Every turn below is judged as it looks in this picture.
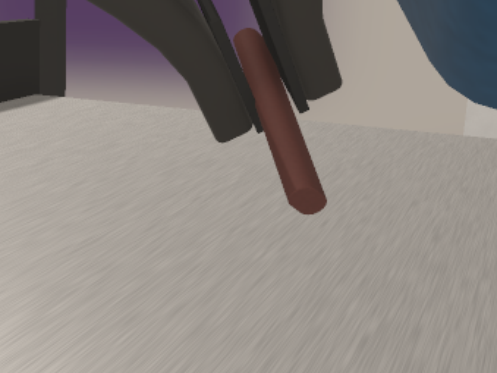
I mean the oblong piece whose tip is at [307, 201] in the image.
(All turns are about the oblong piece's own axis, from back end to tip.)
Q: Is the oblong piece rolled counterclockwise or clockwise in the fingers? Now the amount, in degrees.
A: Counterclockwise, 20 degrees
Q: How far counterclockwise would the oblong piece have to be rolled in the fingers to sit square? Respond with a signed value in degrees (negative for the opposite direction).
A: -20
